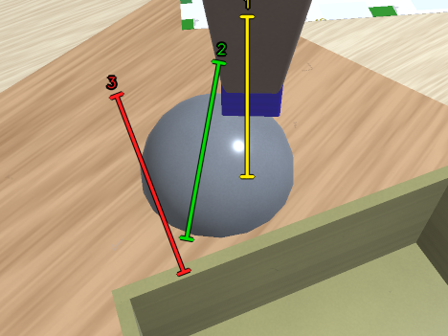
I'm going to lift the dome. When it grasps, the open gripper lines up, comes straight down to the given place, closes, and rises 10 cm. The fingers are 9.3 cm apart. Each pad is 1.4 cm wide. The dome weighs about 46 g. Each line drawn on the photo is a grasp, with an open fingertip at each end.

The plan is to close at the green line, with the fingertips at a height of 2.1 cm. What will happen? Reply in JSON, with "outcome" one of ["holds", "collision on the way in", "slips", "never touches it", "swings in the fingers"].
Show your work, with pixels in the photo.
Open fingertips: (186, 238) and (219, 62)
Way in: clear.
The fingers overlap it by 1.2 cm from their tips.
They meet a corner or a slope.
That's too steep for friction to hold.
Answer: {"outcome": "slips"}
